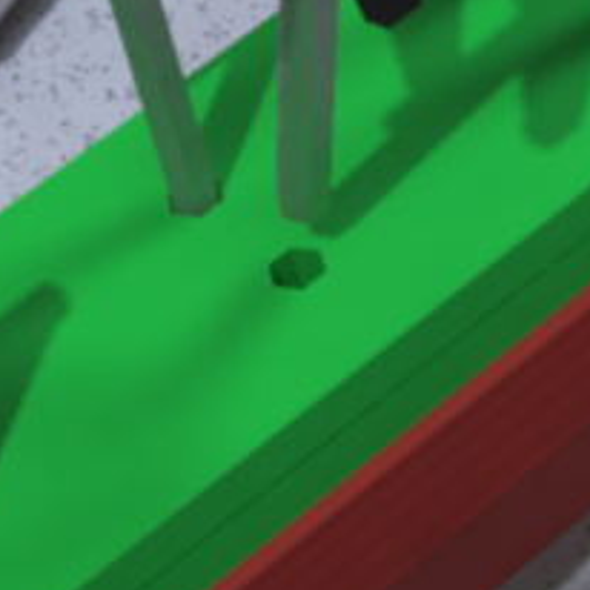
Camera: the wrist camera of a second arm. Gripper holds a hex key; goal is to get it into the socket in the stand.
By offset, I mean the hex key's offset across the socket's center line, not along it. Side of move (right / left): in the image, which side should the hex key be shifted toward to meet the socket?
Left
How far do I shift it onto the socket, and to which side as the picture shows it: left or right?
2.5 mm to the left
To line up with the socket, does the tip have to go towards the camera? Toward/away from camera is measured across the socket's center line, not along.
Yes
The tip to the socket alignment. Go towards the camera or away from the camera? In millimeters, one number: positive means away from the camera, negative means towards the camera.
-1.4
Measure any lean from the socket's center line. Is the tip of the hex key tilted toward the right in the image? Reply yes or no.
no
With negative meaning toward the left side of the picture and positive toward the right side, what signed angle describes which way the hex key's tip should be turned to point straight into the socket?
+10°
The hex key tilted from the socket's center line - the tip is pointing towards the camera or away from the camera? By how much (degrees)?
Away, 12°
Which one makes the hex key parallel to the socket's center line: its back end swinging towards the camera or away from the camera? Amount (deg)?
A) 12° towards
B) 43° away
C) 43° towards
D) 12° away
D
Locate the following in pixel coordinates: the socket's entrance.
(297, 268)
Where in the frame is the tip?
(302, 204)
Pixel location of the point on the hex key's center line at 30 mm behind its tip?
(307, 35)
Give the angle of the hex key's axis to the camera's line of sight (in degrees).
36°
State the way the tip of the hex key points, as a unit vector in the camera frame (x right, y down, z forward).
[0.08, 0.60, 0.80]
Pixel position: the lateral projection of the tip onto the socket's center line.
(283, 218)
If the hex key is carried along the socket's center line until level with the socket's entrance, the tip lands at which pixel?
(316, 254)
